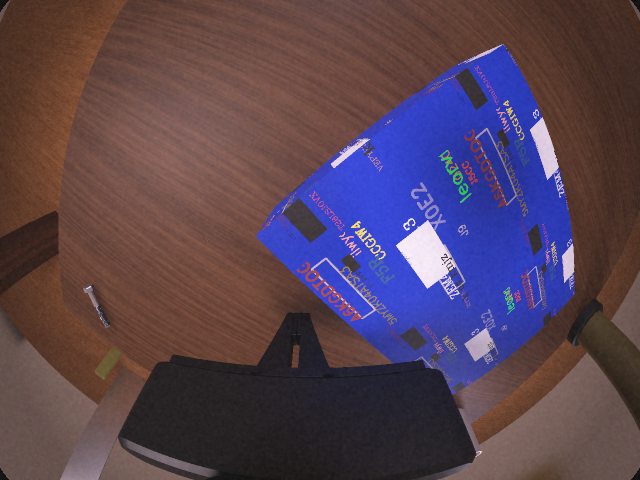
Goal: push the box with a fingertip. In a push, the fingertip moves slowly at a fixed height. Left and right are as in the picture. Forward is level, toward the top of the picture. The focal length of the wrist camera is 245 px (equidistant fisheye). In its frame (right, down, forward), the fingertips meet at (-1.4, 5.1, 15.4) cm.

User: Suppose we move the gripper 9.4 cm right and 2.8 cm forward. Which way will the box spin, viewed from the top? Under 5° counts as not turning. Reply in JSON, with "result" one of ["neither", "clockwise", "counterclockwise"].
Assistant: {"result": "neither"}

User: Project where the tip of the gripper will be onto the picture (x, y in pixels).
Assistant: (443, 277)
